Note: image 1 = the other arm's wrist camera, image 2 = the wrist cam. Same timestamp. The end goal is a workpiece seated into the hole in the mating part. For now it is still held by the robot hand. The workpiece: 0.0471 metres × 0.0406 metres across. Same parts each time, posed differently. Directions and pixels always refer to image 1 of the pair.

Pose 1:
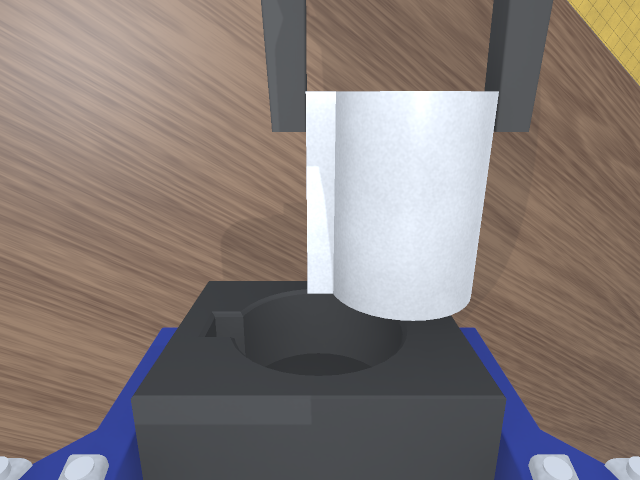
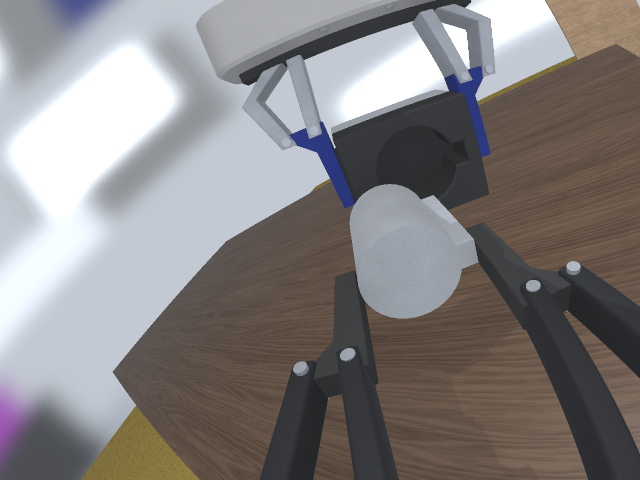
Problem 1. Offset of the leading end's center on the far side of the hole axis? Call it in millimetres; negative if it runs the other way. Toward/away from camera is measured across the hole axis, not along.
24

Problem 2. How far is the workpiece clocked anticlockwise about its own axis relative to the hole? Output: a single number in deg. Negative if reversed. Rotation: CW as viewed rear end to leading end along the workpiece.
0

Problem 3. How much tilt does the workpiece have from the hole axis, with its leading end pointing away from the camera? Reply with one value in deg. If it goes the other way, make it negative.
3

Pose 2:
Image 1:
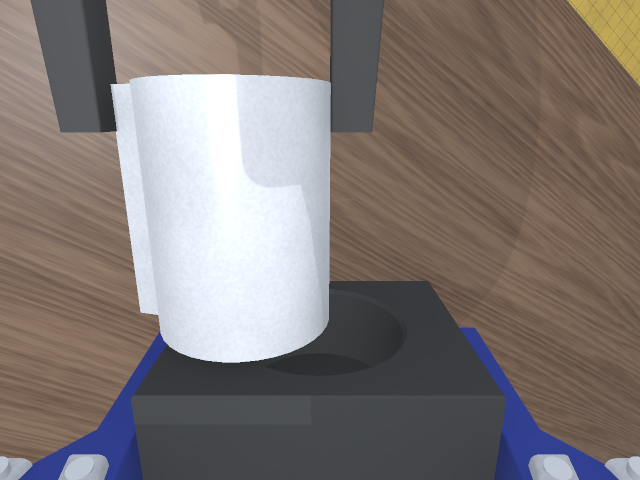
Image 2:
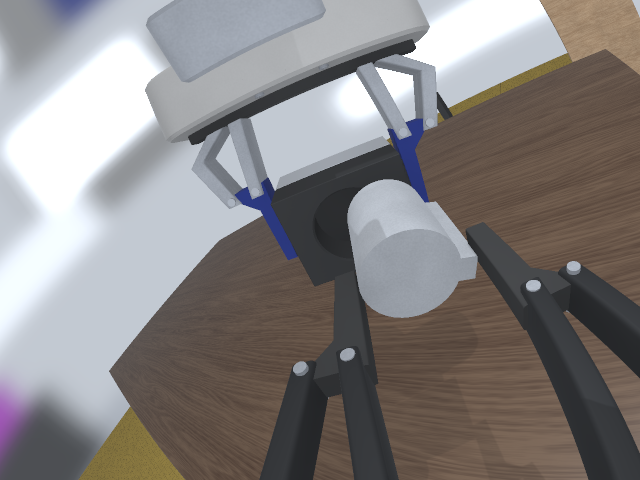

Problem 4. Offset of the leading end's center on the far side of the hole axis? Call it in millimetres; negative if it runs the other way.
2

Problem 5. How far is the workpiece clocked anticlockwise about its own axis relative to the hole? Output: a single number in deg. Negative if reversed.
-15

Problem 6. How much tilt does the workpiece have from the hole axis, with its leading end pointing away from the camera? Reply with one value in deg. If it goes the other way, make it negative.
0

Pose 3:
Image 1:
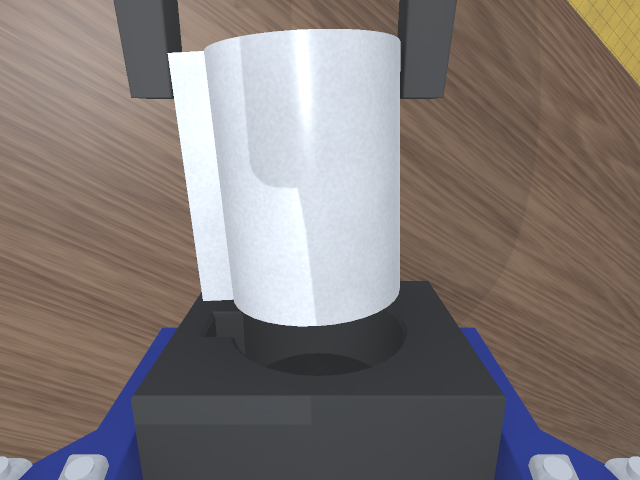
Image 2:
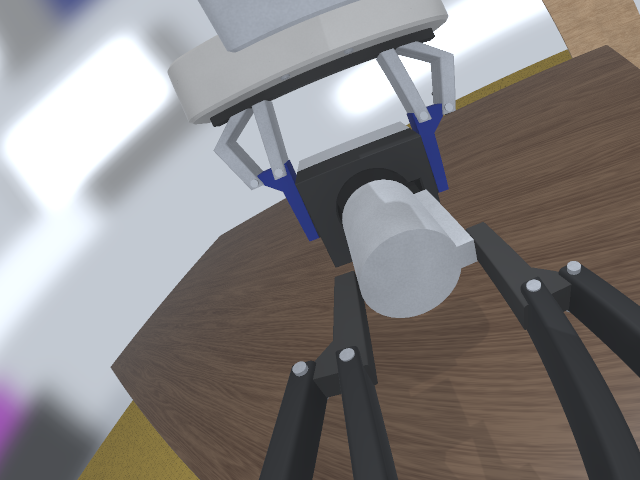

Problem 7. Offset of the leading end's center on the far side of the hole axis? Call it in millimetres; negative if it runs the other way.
3

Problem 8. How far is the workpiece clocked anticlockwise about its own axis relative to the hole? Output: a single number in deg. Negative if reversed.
0

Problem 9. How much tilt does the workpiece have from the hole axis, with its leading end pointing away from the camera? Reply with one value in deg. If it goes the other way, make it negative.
0
